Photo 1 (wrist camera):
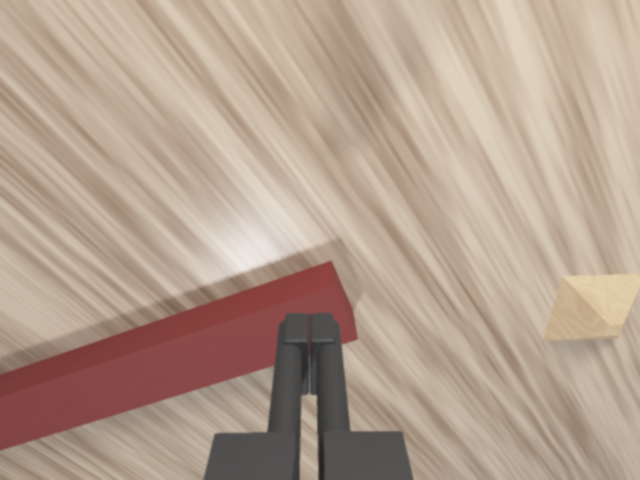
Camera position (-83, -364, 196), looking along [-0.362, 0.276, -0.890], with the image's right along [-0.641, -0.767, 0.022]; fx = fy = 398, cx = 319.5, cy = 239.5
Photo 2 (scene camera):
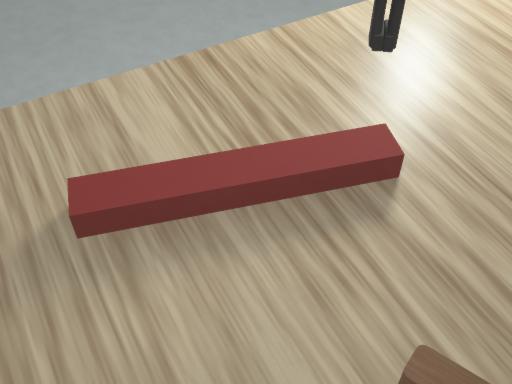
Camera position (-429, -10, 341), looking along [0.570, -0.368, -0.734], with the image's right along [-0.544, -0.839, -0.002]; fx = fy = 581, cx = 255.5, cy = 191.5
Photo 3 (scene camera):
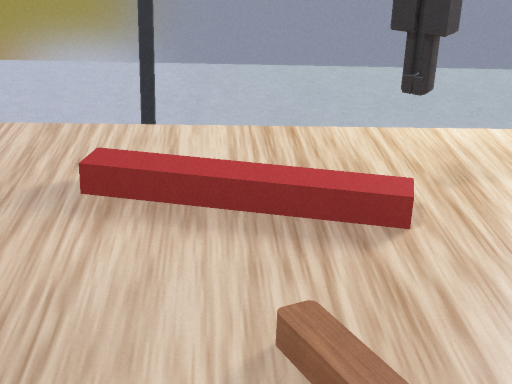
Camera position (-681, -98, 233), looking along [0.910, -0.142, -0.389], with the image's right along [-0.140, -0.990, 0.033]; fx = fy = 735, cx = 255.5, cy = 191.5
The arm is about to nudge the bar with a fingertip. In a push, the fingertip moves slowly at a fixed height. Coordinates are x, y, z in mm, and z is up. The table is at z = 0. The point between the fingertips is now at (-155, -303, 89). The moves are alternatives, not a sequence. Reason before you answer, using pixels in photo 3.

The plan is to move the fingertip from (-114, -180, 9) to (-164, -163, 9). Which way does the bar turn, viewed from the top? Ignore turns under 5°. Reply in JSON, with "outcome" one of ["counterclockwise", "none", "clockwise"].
Center of mass: (244, 185)
Path: (248, 172) to (234, 196)
Looking along the push, its line passes 5 mm right of the center of mass.
Pushing on the right turns it counterclockwise.
Answer: {"outcome": "counterclockwise"}

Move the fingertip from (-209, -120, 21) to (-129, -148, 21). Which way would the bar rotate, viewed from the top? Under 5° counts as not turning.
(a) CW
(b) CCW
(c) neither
Center of mass: (244, 185)
Path: (181, 206) to (211, 164)
Looking along the push, its line passes 31 mm left of the center of mass.
Pushing on the left turns it clockwise.
Answer: a

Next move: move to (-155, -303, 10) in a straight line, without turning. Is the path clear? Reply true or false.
Path of the gripper's tip: (416, 90) to (405, 185)
Height above the table: 89 mm to 10 mm
Nothing is in the way.
Answer: true

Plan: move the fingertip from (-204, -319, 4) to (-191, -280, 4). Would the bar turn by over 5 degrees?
Center of mass: (244, 185)
Path: (446, 217) to (391, 211)
The line of the push goes through the center of mass.
That leaves almost no lever to turn it.
Answer: No.

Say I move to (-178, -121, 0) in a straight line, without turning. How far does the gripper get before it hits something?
Path of the gripper's tip: (416, 90) to (181, 215)
Height above the table: 89 mm to 0 mm
After 145 mm, a finger hits the bar at (257, 181).
Answer: About 145 mm

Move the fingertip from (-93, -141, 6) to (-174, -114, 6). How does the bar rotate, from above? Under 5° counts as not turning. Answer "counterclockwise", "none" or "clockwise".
Center of mass: (244, 185)
Path: (200, 167) to (172, 206)
Looking along the push, its line passes 48 mm right of the center of mass.
Pushing on the right turns it counterclockwise.
Answer: counterclockwise

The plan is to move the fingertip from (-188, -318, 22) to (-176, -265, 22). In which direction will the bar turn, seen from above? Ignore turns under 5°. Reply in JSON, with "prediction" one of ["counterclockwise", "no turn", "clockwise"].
Center of mass: (244, 185)
Path: (440, 187) to (369, 183)
Looking along the push, its line passes 1 mm left of the center of mass.
That leaves almost no lever to turn it.
Answer: {"prediction": "no turn"}
